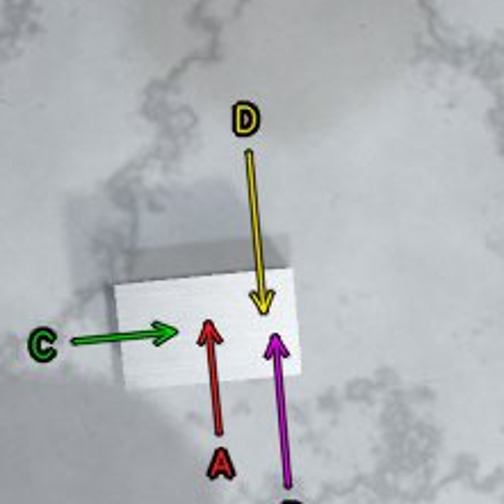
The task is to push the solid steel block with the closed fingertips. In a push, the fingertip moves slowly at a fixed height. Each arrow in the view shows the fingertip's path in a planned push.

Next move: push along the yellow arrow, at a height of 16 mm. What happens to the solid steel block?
It slides, and turns clockwise by about 30° (seen from above).
